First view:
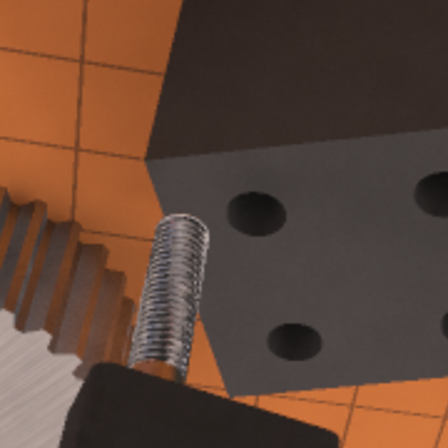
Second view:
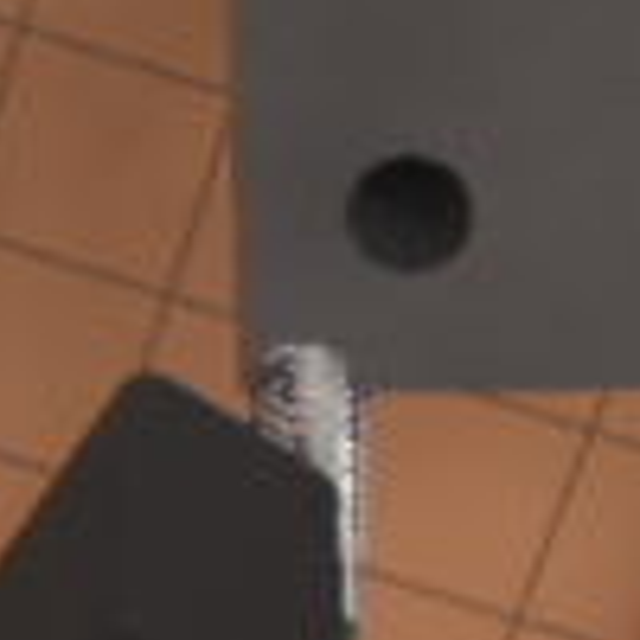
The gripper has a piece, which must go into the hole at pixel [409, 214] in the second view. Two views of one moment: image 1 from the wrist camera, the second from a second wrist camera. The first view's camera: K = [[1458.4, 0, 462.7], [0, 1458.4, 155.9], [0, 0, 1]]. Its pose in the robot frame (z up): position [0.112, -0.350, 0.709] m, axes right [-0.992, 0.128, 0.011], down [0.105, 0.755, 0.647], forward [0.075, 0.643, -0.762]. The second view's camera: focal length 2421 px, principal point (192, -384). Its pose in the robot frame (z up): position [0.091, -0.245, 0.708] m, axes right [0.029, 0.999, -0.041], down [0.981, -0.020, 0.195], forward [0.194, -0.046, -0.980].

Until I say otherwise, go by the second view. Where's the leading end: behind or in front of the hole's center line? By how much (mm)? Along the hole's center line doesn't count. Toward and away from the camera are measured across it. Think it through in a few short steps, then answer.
The second view: leading end at (303, 394), hole at (409, 214)
The first view: leading end at (182, 232), hole at (256, 214)
Let g be the gap along the axis, d the offset away from the second view's camera, and s the offset to the right in the second view
s ≈ -6.2 mm
In the second view it looks 8.5 mm out along the axis: 0.43 g + 0.9 d + 0.05 s = 8.5
In the first view it looks 3.0 mm out along the axis: 0.68 g + 0.26 d + 0.68 s = 3.0
Solving: g = 8.4 mm, d = 5.8 mm
Final answer: Behind, 5.8 mm
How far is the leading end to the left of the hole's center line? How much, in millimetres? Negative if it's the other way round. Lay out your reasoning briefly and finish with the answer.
Leading end at (303, 394), hole at (409, 214)
Gap along the axis ≈ 8.4 mm
Pushed straight in, it lands at (303, 317)
Its miss has a component of 112.1 px to the left
Scale that way ≈ 18.18 px/mm
Offset = 112.1 / 18.18 = 6.2 mm
Final answer: 6.2
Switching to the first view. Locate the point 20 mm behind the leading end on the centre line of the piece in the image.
(157, 367)
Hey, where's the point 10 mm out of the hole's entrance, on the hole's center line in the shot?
(247, 275)
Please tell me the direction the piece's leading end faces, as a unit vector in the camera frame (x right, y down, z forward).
[-0.03, -0.62, 0.78]
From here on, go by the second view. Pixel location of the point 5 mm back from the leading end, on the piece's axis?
(301, 443)
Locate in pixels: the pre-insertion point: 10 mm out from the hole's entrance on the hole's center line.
(419, 301)
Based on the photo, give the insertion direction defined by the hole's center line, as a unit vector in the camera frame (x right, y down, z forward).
[0.04, -0.20, 0.98]
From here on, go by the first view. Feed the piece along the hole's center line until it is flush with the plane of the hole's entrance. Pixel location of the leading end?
(192, 181)
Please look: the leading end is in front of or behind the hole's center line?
In front
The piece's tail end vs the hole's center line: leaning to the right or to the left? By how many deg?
Right, 1 degree
